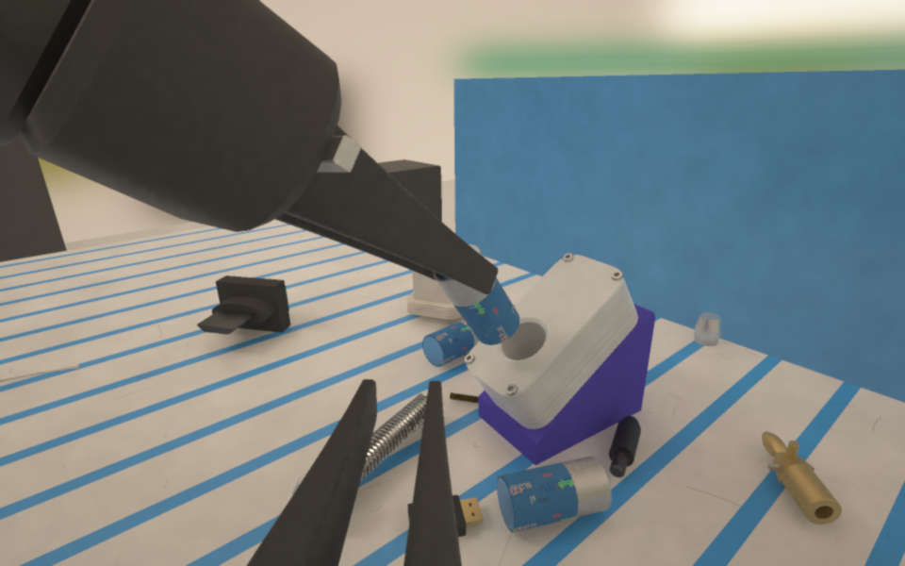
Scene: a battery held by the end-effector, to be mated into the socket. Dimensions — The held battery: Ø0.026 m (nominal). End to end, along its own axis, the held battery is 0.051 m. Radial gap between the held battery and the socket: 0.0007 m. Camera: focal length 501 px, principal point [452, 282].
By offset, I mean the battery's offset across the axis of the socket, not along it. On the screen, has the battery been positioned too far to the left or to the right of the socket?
It has been positioned too far to the left.
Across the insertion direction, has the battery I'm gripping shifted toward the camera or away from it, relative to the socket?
It has shifted toward the camera.
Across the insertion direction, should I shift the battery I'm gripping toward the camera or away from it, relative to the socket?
I should shift it away from the camera.
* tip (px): [498, 326]
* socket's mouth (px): [521, 338]
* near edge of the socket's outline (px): [531, 353]
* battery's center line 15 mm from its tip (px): [486, 308]
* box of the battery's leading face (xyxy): [476, 307, 520, 345]
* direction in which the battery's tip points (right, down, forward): [0.46, 0.67, 0.58]
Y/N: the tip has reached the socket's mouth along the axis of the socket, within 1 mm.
no
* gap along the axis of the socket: 22 mm
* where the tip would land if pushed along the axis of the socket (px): [513, 350]
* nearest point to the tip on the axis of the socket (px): [506, 314]
